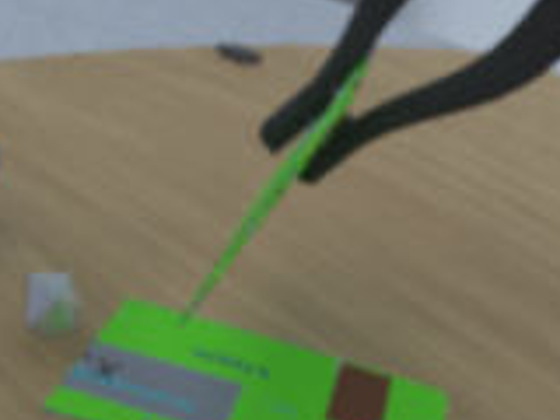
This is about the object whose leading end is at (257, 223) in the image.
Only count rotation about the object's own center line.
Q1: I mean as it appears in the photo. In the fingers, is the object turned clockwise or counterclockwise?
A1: counterclockwise
